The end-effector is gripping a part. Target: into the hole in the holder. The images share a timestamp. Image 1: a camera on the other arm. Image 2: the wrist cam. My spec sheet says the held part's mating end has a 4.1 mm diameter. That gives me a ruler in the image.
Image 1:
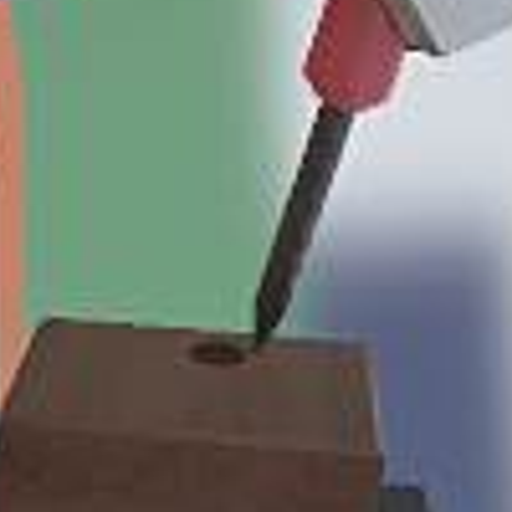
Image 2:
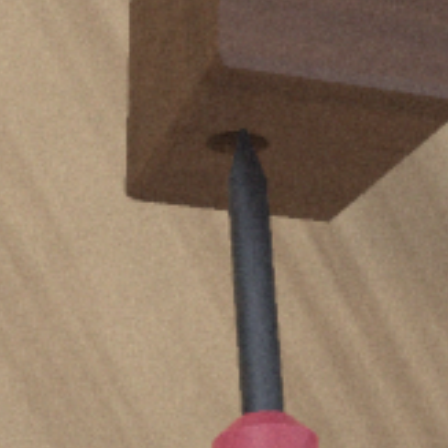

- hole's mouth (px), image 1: (217, 353)
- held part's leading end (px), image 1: (254, 352)
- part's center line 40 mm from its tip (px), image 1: (365, 29)
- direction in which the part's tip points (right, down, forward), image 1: [-0.29, 0.83, 0.48]
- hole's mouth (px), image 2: (237, 143)
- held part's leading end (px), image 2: (243, 129)
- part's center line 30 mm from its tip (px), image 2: (262, 406)
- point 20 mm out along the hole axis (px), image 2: (234, 331)
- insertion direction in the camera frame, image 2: [0.01, -0.99, 0.12]
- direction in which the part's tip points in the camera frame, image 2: [-0.07, -0.95, 0.32]
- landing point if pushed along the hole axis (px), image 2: (243, 127)
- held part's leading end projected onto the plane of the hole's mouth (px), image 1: (254, 354)
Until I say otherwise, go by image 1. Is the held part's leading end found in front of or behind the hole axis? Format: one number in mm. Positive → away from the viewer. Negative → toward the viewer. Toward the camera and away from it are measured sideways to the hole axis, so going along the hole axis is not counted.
1
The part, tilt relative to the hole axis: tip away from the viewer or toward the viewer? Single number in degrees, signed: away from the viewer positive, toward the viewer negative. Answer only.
1
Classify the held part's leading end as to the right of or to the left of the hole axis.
right
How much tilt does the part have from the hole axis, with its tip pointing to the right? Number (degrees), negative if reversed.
-12
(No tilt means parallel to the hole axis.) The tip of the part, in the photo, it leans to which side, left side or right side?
left
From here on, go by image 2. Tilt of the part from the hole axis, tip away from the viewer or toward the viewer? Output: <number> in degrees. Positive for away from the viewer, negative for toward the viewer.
12
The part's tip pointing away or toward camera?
away
